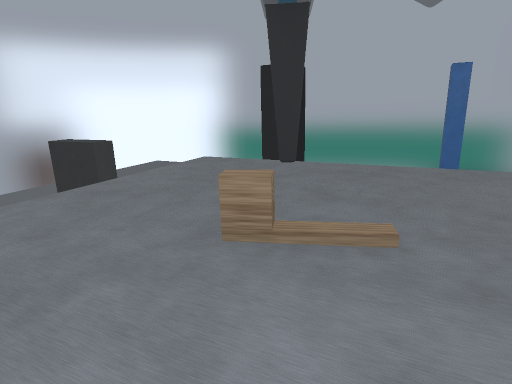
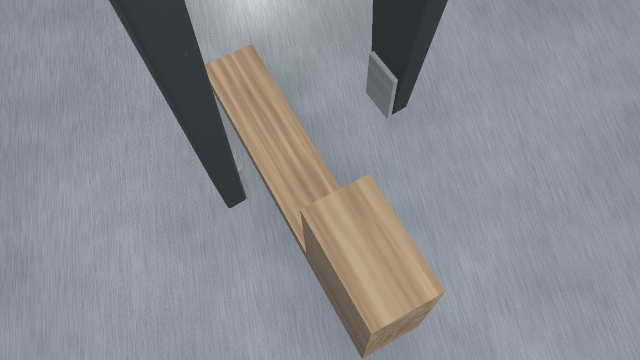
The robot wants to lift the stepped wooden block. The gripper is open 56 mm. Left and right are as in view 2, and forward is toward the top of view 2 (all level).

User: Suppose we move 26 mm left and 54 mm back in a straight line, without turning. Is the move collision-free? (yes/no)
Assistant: yes
